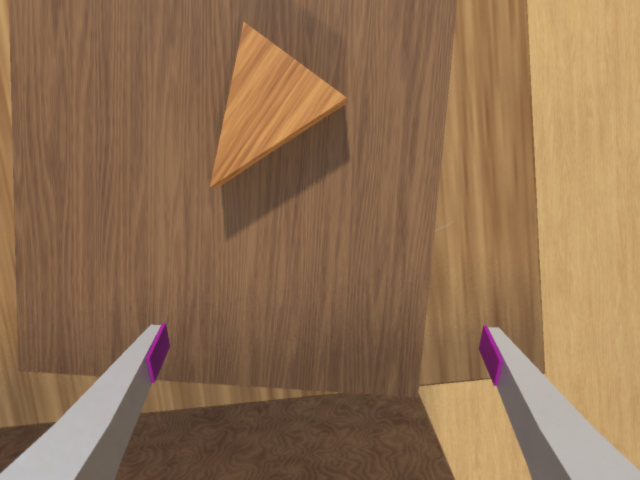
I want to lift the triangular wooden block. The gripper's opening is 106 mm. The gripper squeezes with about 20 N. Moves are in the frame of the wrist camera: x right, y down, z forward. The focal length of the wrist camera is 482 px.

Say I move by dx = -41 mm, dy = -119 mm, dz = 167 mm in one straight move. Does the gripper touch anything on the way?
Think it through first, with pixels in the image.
Path of the gripper's tip: [324, 335] to [261, 113]
Height above the table: 154 mm to -28 mm
After 177 mm, a finger hits the table at [182, 139].
Answer: Yes.

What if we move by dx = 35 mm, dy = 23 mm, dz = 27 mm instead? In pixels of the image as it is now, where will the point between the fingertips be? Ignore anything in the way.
[413, 379]

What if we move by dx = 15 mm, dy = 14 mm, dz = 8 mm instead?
[365, 370]

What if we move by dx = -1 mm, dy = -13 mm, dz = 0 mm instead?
[321, 296]

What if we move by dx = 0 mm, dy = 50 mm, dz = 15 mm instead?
[323, 461]

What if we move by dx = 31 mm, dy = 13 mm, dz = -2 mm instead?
[415, 374]

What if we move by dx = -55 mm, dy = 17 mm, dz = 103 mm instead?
[222, 330]

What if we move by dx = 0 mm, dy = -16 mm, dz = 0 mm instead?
[324, 288]
